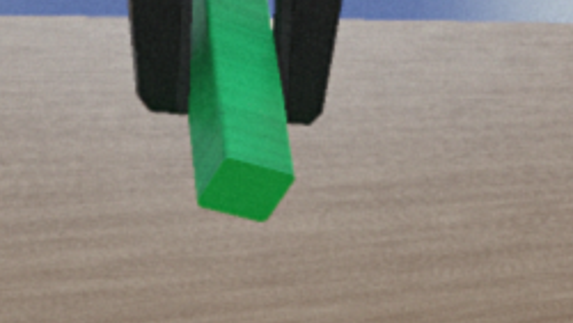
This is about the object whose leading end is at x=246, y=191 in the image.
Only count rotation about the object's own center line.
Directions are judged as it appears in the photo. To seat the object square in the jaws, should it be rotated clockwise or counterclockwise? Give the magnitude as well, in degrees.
counterclockwise, 16°
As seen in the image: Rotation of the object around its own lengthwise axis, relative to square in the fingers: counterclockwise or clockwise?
clockwise
